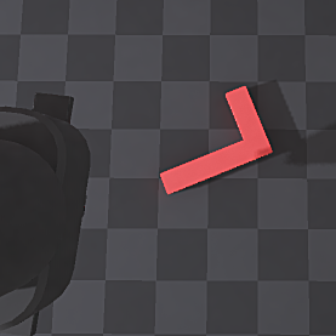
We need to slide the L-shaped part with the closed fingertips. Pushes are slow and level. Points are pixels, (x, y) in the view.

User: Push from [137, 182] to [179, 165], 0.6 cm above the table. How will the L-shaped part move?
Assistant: It slides along with almost no turn.
